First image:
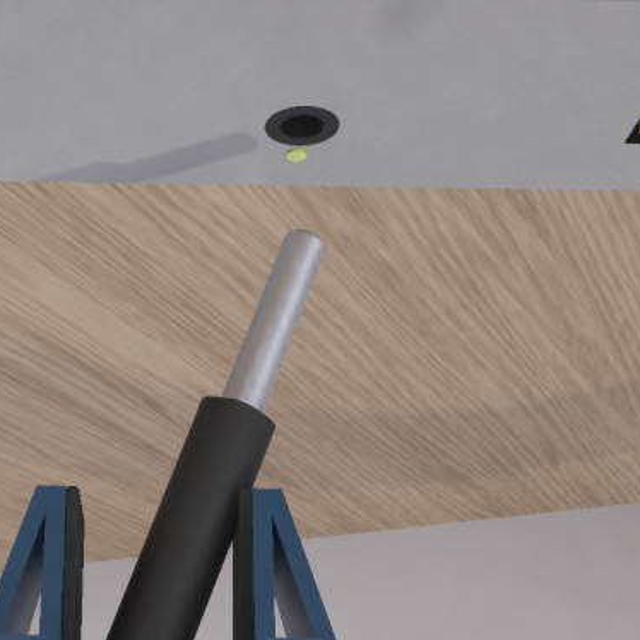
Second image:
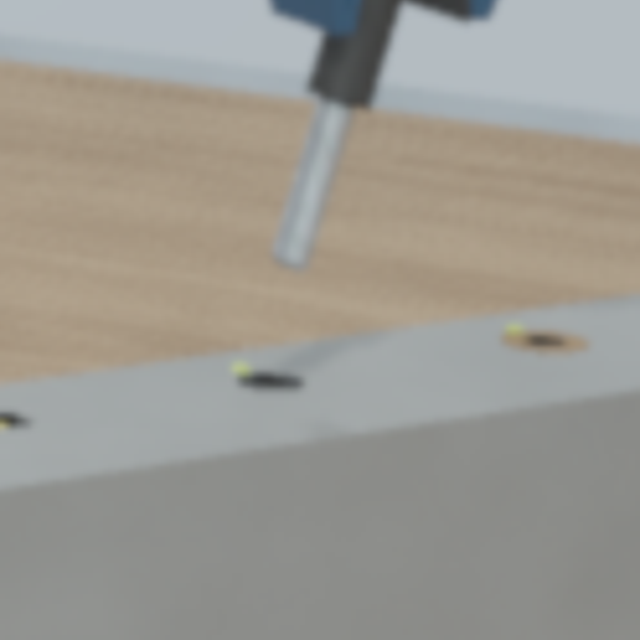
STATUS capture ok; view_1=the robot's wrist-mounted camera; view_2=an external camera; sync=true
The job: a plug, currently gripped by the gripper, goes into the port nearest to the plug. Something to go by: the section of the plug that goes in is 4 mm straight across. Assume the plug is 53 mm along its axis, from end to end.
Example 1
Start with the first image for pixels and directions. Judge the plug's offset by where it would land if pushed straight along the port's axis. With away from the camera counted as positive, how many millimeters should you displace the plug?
2.2 mm
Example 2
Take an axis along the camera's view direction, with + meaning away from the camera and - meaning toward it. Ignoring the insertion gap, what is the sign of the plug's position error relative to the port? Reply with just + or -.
-
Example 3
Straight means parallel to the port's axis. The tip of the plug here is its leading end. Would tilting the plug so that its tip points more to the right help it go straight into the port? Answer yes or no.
no
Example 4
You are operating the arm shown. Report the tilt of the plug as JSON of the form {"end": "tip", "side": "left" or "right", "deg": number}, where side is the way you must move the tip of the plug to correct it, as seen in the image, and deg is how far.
{"end": "tip", "side": "left", "deg": 21}
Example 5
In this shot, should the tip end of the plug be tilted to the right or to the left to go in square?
It should be tilted to the left.
